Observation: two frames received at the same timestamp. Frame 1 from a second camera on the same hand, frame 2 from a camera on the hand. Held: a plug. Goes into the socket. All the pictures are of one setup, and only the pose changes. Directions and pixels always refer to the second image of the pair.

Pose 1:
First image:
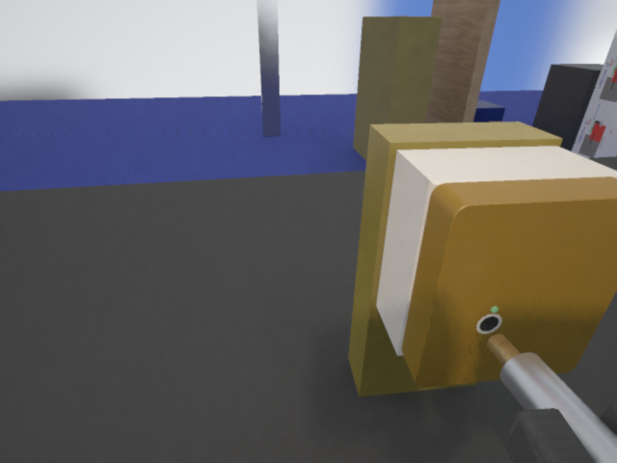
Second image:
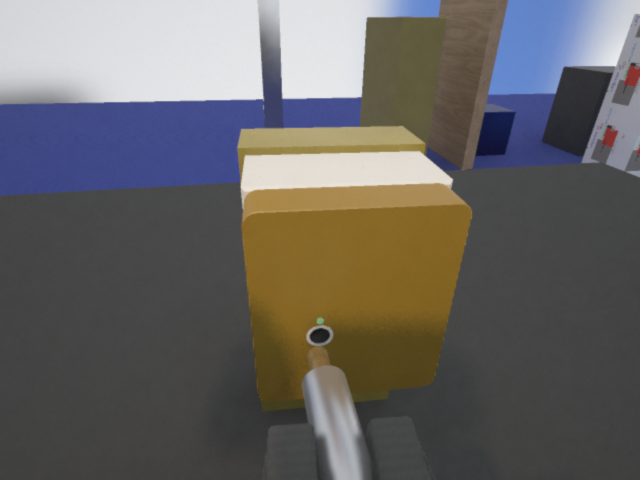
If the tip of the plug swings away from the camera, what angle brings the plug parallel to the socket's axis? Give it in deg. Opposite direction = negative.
-3

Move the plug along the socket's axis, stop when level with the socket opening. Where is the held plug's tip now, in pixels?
[314, 337]

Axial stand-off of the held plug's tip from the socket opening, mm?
5.7 mm

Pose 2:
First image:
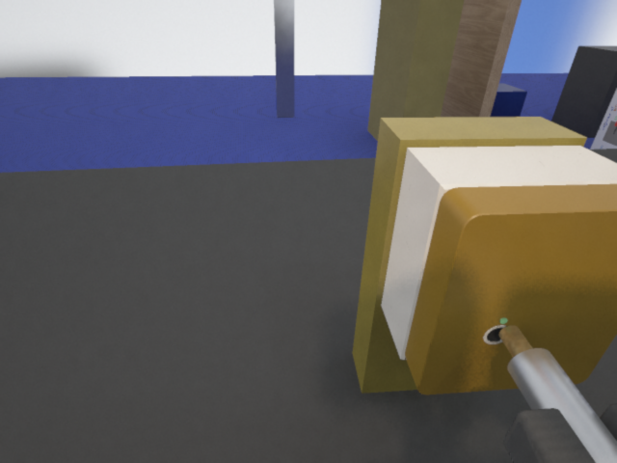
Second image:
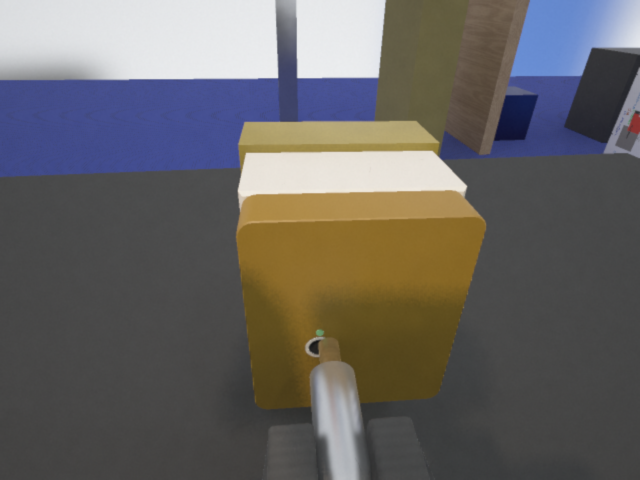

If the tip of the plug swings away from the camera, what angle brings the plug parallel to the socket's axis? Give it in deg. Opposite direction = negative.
+1

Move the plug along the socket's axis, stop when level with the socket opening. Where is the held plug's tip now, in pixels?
[328, 341]

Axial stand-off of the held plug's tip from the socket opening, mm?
0.2 mm

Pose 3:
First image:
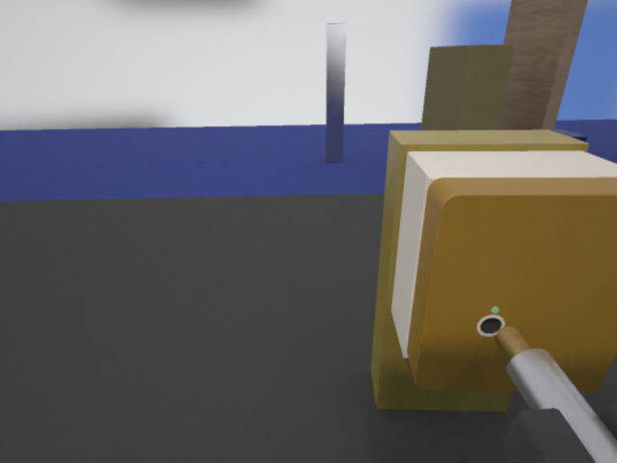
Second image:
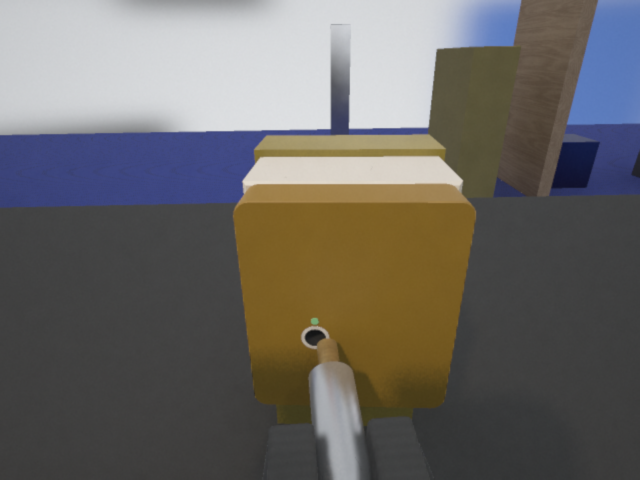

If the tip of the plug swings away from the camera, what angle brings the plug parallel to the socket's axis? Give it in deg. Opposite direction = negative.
+7

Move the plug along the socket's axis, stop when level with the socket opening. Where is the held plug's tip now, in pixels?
[326, 337]

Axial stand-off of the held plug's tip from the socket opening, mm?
2.2 mm

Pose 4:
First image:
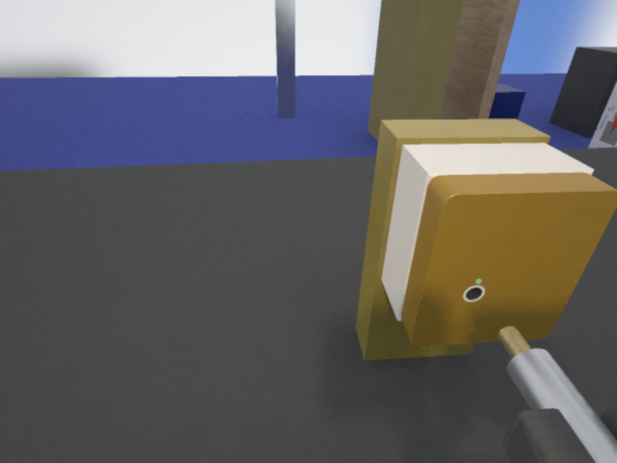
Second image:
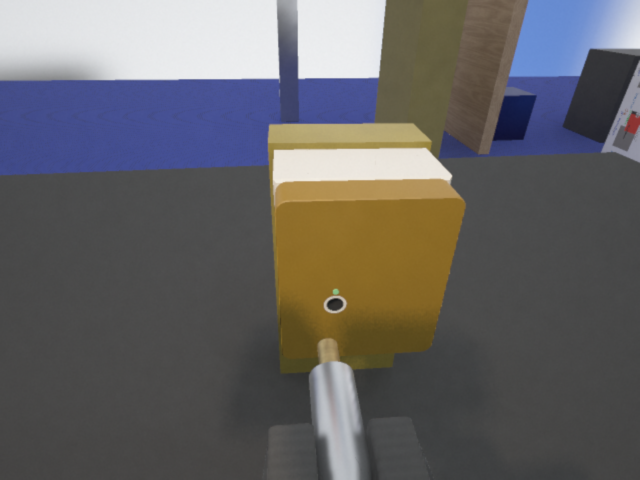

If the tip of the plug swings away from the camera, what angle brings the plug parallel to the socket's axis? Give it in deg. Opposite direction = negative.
0

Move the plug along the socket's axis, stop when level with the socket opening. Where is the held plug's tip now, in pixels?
[318, 282]

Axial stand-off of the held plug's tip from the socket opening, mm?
26.4 mm

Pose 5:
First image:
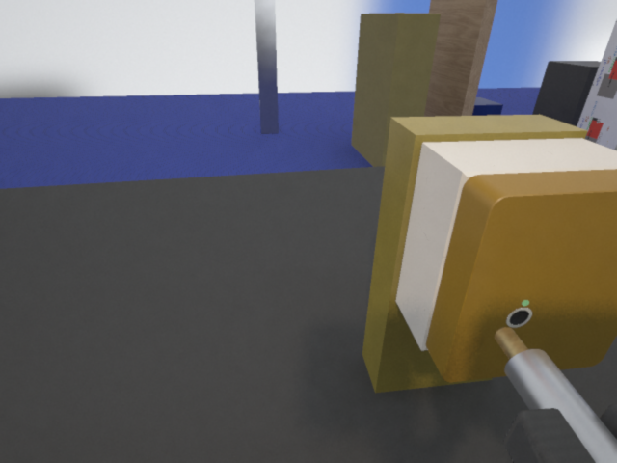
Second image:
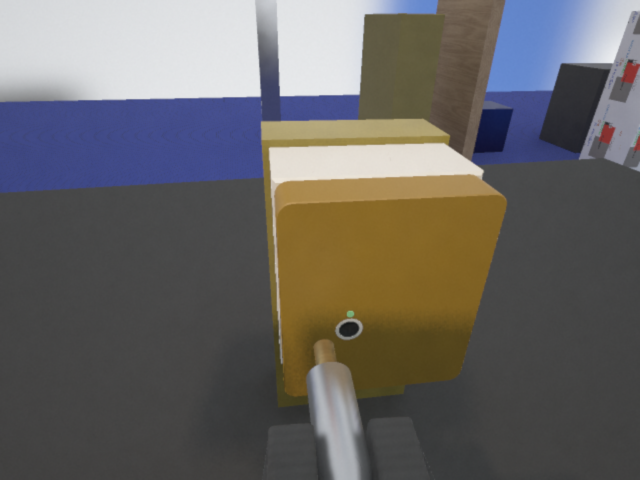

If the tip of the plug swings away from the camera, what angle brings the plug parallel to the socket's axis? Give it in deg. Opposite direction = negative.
+2

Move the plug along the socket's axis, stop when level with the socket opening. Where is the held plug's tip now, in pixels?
[321, 332]

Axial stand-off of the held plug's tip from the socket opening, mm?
4.5 mm
